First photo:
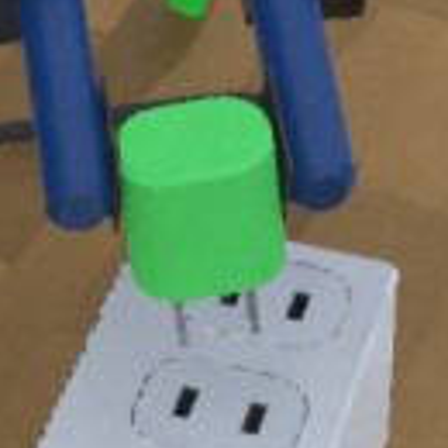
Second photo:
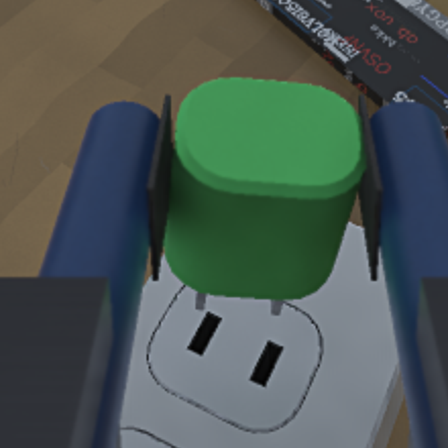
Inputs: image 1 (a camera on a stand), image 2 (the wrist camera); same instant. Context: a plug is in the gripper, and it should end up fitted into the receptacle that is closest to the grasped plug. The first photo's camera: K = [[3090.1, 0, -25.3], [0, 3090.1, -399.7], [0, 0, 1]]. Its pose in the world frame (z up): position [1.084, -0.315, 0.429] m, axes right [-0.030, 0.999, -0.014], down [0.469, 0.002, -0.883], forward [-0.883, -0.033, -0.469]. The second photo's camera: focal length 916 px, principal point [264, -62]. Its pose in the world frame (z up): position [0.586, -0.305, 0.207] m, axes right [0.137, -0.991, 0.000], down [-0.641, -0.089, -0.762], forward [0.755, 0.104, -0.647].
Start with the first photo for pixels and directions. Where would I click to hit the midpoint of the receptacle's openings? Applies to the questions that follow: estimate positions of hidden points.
[219, 410]
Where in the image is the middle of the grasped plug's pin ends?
[217, 329]
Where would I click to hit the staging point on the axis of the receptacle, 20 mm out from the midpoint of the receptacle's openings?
[222, 323]
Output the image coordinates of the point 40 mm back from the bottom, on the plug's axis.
[193, 155]
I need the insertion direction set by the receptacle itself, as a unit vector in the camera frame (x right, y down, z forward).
[0.01, 0.88, 0.47]
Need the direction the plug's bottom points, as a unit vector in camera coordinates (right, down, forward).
[0.14, 0.86, 0.50]
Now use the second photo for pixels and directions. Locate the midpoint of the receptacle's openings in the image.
[235, 348]
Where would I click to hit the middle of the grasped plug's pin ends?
[237, 296]
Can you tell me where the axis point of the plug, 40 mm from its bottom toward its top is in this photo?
[269, 147]
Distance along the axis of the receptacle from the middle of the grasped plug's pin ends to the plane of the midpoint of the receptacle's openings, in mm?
18.7 mm
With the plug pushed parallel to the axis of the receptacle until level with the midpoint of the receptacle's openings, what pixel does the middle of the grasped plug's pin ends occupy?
[239, 348]
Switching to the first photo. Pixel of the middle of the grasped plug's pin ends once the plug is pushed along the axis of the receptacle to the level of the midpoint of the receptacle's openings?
[215, 410]
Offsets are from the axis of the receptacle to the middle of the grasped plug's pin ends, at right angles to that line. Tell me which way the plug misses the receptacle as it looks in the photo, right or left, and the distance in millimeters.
Left, 0.8 millimeters
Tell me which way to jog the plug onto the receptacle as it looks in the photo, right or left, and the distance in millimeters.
Right, 0.8 millimeters
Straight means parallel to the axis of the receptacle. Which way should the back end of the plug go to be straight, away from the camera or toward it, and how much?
Away from the camera, 2.8 degrees.
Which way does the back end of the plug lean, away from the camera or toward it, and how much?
Toward the camera, 2.8 degrees.
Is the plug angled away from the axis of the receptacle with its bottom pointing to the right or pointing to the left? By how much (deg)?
Right, 7.1°
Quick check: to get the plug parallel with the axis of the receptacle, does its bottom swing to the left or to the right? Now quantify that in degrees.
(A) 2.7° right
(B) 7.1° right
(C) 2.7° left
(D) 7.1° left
D
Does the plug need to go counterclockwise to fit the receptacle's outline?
No
